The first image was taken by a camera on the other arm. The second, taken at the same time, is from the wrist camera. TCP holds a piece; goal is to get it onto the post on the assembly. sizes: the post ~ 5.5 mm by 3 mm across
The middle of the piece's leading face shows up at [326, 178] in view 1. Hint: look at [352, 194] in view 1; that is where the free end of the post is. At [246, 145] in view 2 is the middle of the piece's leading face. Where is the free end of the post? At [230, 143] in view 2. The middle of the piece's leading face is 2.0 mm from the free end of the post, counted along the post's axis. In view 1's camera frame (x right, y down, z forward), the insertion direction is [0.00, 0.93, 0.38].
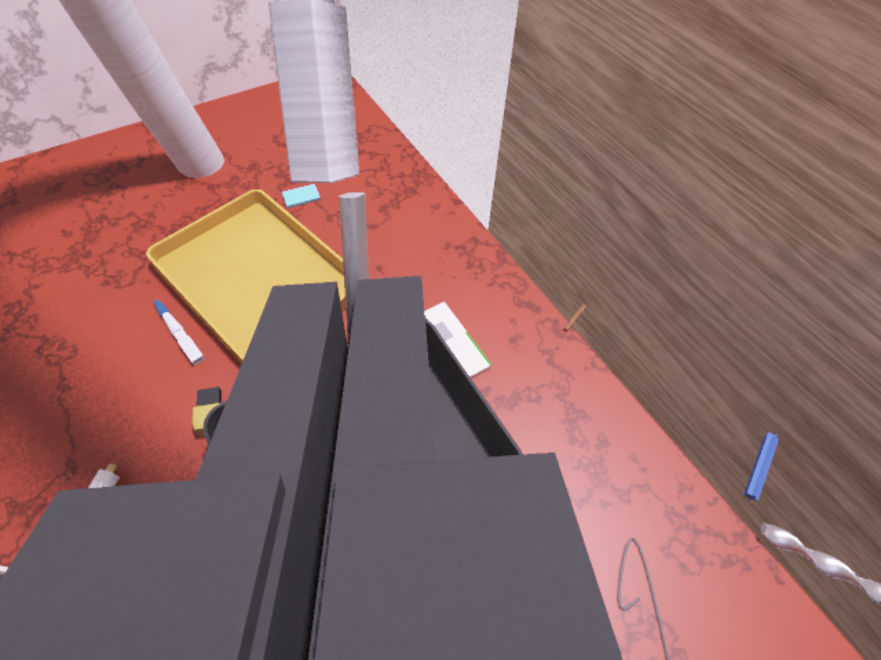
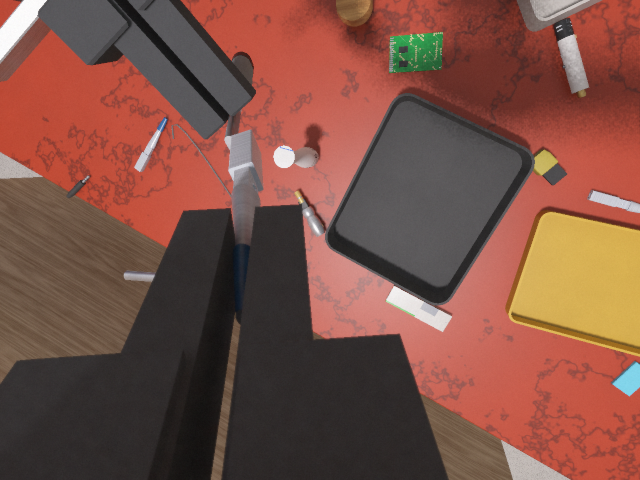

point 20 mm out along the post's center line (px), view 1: [344, 52]
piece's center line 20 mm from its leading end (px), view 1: [312, 38]
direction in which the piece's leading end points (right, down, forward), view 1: [0.03, 0.93, 0.37]
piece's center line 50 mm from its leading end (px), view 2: [246, 231]
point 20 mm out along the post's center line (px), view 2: [226, 171]
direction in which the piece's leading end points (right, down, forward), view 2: [-0.14, -0.59, 0.80]
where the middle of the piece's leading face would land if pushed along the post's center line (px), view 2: [246, 142]
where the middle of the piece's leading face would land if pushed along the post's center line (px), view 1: [327, 191]
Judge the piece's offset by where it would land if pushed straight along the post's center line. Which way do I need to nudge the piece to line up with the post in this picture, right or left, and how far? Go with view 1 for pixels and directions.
Right, 3.8 mm
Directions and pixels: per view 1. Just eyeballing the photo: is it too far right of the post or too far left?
It's too far left.
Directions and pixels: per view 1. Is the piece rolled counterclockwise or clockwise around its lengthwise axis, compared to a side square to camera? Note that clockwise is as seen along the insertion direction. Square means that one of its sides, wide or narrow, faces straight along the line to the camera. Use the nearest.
clockwise
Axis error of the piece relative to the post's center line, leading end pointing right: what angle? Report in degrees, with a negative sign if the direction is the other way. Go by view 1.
+2
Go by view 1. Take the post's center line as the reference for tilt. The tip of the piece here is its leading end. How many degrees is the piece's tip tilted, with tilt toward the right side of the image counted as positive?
2°
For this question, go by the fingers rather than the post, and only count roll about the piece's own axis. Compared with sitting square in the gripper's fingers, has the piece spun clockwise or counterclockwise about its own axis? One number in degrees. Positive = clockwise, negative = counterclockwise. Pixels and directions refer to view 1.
-14
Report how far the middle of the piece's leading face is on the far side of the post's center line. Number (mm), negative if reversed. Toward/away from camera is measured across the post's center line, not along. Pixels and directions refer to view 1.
+3.9
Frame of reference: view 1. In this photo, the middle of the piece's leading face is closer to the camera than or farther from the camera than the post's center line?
farther
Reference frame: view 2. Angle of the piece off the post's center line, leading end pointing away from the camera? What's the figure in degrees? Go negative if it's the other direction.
+1
